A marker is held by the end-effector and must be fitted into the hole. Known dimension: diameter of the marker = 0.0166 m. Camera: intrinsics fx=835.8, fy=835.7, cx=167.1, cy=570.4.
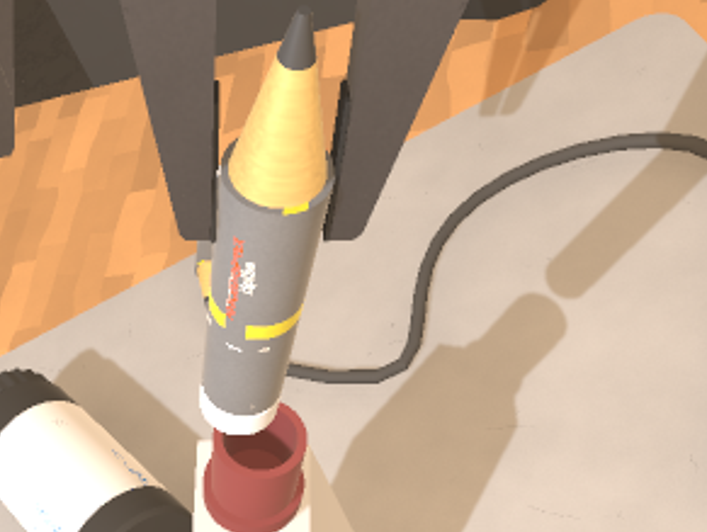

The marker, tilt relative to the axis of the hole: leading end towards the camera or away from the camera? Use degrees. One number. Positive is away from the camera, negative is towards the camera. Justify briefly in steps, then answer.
If it were straight, the marker would be seen about 34° from end-on
It's seen about 33° from end-on
Its tail end leans 34 - 33 = 1° towards the camera, so its leading end points away from the camera
Final answer: +1
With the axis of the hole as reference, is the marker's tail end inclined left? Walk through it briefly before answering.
Leading end at [238, 403]
50 mm back along its center line: [267, 231]
If it were straight, that would be at [254, 224]
The difference has a component of 13.3 px right
At about 6.35 px/mm, that's 13.3 / 6.35 = 2.1 mm
Its tail end leans asin(2.1 / 50) = 2° that way, so its leading end points left
Final answer: No
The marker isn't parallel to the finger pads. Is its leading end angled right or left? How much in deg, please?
2 degrees left
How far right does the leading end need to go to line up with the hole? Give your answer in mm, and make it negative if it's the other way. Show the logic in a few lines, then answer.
Leading end at [238, 403], hole at [259, 437]
Gap along the axis ≈ 16.5 mm
Pushed straight in, it lands at [234, 444]
Its miss has a component of 24.2 px left
Scale that way ≈ 4.32 px/mm
Offset = 24.2 / 4.32 = 5.6 mm
Final answer: +5.6
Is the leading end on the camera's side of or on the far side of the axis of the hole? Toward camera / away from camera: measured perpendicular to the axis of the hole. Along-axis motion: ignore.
Camera's side
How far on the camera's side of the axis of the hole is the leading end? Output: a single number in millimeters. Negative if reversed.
+2.6
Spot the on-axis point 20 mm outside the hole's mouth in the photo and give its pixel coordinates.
[267, 386]
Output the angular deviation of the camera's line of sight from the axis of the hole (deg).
32
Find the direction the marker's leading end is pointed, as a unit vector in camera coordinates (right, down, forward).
[-0.01, 0.36, 0.93]
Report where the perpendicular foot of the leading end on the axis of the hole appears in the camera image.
[265, 396]
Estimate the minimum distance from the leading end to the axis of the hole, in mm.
6.2
